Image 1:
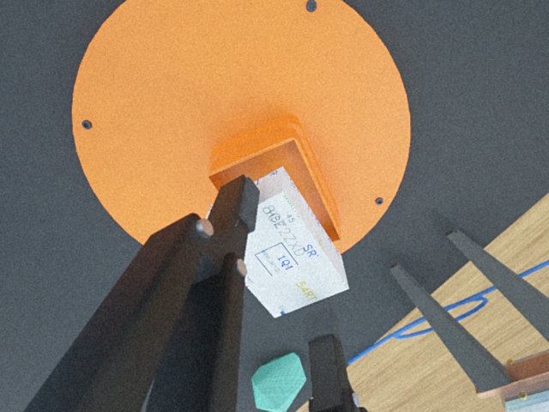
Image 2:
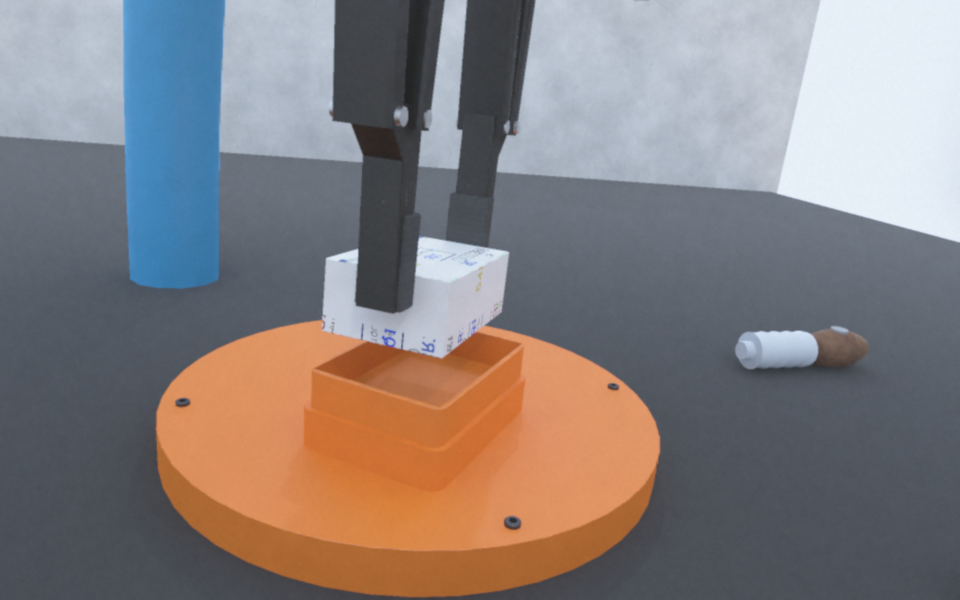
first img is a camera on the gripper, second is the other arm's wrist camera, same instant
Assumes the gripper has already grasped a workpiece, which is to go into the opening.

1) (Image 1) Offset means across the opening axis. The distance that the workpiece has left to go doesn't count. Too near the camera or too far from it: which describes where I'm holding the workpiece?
Too far from it.
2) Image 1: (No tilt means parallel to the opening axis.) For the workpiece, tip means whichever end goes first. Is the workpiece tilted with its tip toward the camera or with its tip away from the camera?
It's tilted 2.4° with its tip away from the camera.
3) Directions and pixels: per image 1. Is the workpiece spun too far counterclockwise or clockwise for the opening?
Counterclockwise
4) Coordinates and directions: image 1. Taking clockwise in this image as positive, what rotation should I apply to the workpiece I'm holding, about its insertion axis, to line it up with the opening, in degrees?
+6.4°
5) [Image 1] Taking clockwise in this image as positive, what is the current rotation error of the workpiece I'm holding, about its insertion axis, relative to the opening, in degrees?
-6.4°
